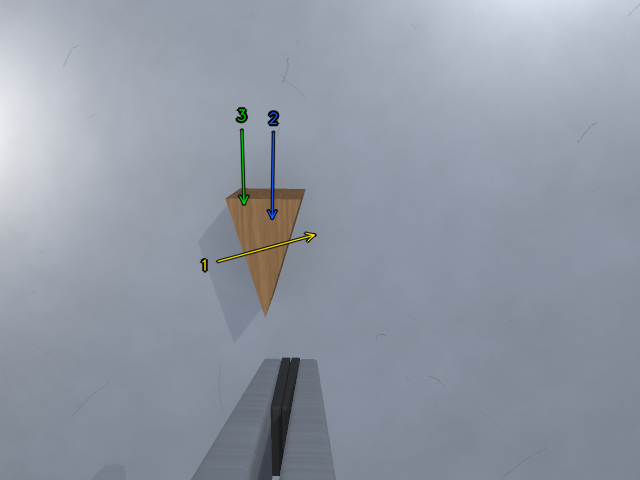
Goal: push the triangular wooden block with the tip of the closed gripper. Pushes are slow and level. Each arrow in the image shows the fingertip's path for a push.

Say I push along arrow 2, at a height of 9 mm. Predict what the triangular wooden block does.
It slides along with almost no turn.
